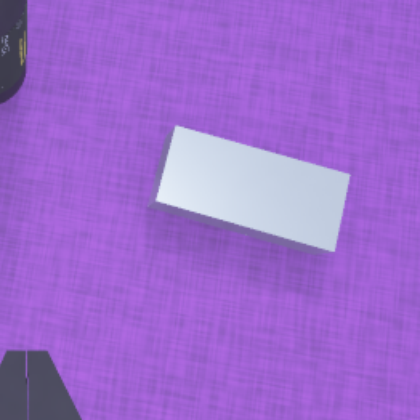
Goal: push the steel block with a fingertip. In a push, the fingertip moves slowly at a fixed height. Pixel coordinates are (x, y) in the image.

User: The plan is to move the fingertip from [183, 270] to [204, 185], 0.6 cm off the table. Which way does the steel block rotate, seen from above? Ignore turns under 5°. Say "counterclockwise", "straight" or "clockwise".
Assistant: clockwise
